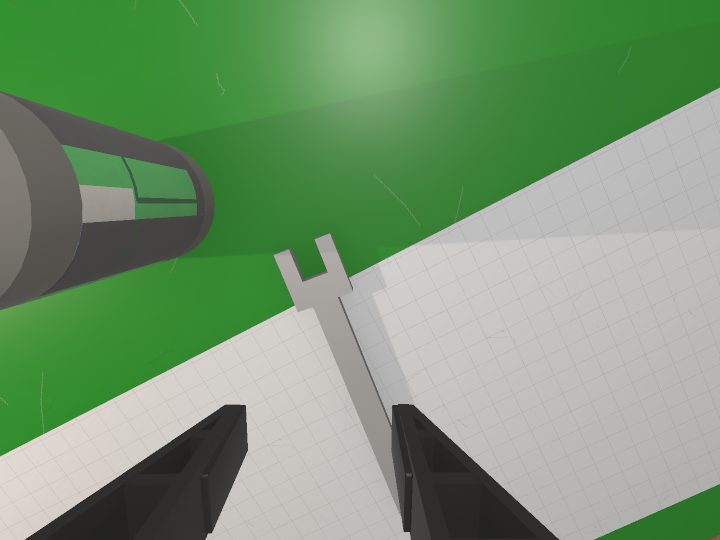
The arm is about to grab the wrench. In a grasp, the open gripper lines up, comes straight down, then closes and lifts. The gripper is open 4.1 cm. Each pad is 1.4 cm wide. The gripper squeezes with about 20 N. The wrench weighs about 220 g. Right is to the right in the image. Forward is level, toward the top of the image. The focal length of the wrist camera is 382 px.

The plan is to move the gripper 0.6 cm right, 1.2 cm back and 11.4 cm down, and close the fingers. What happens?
It's held firmly, and lifts cleanly.

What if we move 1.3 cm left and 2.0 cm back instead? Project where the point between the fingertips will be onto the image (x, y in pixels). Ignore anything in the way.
(274, 489)

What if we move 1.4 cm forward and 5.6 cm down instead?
(330, 321)

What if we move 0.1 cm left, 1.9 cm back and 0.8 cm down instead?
(319, 468)

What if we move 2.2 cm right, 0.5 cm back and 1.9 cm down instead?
(389, 407)
